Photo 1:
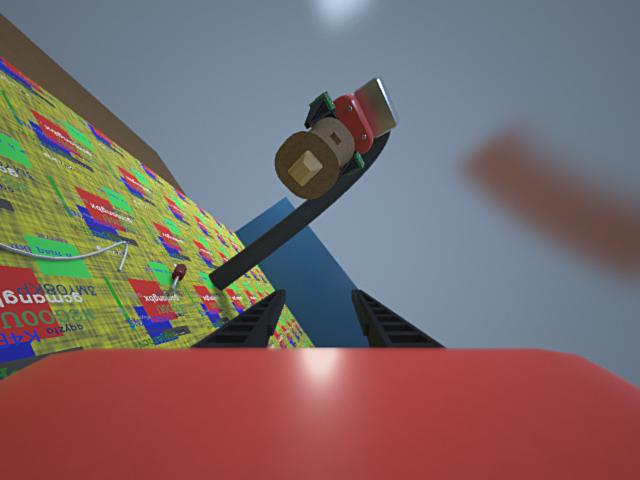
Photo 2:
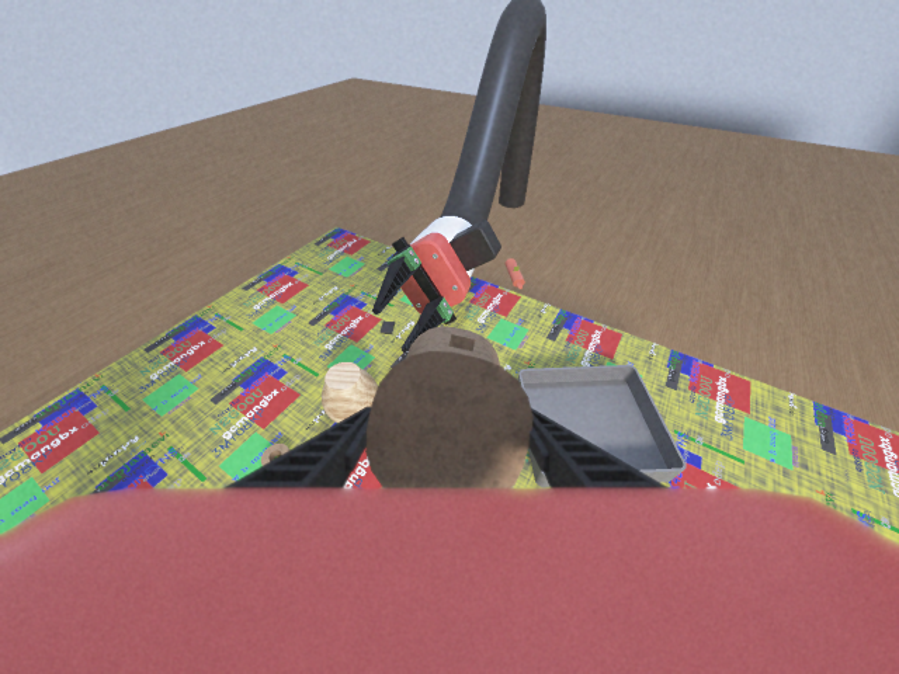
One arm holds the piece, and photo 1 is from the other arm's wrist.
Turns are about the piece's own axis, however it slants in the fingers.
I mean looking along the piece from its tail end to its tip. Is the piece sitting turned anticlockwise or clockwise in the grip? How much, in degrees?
Clockwise, 13°

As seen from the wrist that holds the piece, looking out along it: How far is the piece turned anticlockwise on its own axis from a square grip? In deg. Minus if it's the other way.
-13

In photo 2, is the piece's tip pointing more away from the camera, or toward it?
Away

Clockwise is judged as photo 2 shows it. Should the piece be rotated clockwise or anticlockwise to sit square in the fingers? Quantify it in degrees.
Anticlockwise, 13°

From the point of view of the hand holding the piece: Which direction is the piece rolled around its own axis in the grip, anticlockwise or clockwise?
Clockwise
